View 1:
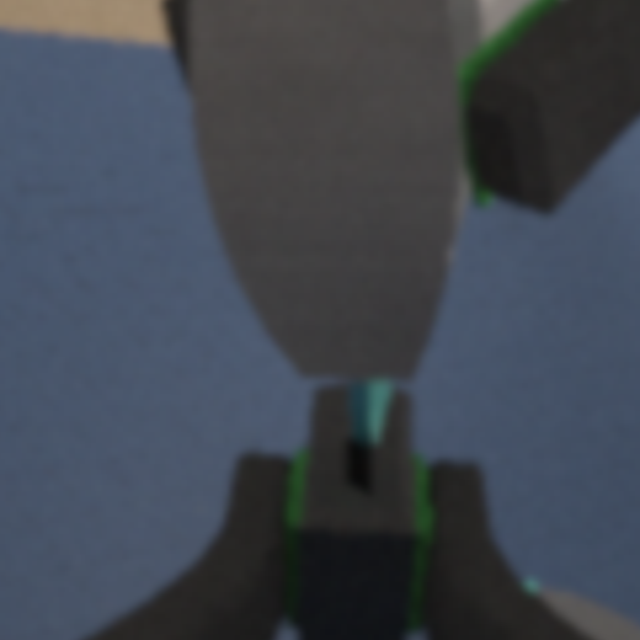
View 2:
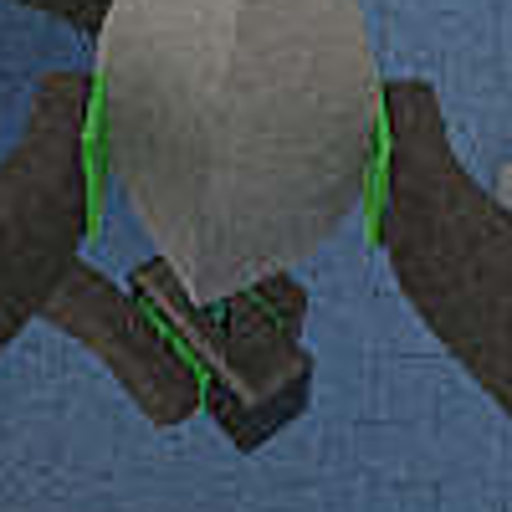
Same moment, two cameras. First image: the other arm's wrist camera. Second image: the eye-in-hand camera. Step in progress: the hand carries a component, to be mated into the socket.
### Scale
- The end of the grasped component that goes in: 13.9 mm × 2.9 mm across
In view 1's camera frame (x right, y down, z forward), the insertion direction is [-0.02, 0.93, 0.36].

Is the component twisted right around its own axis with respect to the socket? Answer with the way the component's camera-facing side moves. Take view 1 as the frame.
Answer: No
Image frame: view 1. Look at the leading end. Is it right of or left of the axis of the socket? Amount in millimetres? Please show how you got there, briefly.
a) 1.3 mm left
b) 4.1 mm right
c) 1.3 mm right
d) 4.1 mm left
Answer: Leading end at (370, 417), socket at (357, 459)
Gap along the axis ≈ 5.1 mm
Pushed straight in, it lands at (368, 454)
Its miss has a component of 11.0 px right
Scale that way ≈ 8.44 px/mm
Offset = 11.0 / 8.44 = 1.3 mm
=> c
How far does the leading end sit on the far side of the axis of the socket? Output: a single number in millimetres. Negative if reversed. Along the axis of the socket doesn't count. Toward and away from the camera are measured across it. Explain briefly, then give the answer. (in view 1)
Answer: View 1: leading end at (370, 417), socket at (357, 459)
View 2: leading end at (205, 289), socket at (207, 295)
Let g be the gap along the axis, d the offset away from view 1's camera, and s the offset to the right in view 1
s ≈ 1.3 mm
In view 1 it looks 4.9 mm out along the axis: 0.84 g + 0.54 d = 4.9
In view 2 it looks 0.9 mm out along the axis: 0.48 g - 0.69 d - 0.55 s = 0.9
Solving: g = 5.1 mm, d = 1.2 mm
=> 1.2
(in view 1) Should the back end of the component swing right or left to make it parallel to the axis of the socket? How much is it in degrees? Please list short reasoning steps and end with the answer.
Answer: Leading end at (370, 417)
30 mm back along its center line: (356, 177)
If it were straight, that would be at (383, 177)
The difference has a component of 26.4 px left
At about 9.3 px/mm, that's 26.4 / 9.3 = 2.8 mm
Its back end leans asin(2.8 / 30) = 5° that way, so its leading end points right
=> Right, 5°
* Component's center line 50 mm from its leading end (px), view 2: (237, 78)
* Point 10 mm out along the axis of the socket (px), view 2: (207, 264)
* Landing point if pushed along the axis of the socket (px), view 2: (205, 304)
